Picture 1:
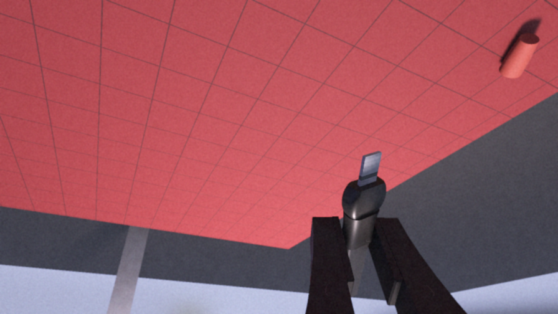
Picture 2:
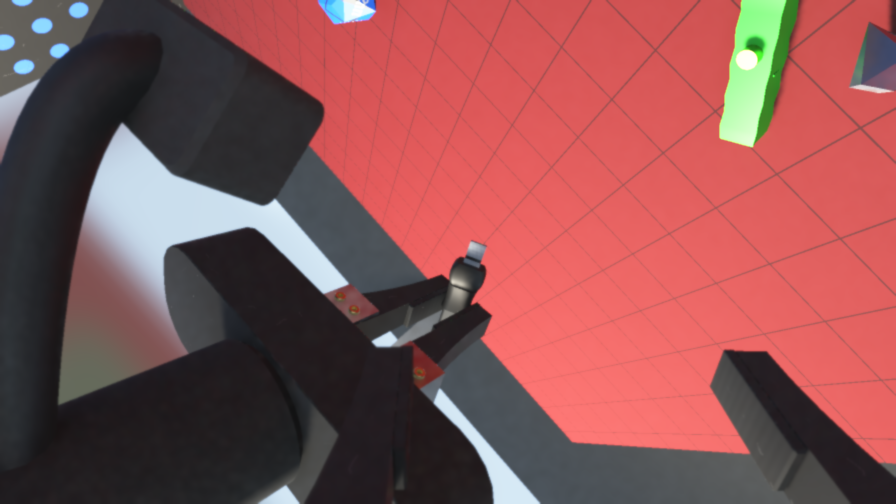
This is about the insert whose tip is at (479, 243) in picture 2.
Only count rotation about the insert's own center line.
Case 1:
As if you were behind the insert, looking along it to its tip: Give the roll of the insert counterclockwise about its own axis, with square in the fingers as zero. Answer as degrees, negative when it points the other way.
-29
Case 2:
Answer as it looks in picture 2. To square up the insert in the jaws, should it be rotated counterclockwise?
No
